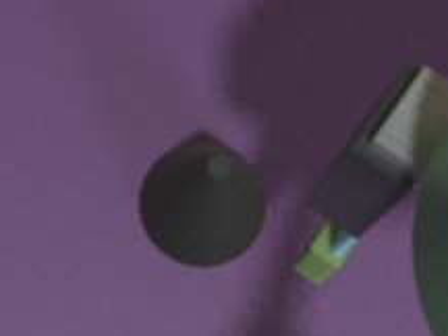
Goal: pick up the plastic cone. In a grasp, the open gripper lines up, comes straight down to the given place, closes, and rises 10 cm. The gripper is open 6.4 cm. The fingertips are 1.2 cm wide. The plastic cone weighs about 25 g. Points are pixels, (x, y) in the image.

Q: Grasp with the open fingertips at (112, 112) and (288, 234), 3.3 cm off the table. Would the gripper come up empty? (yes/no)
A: no
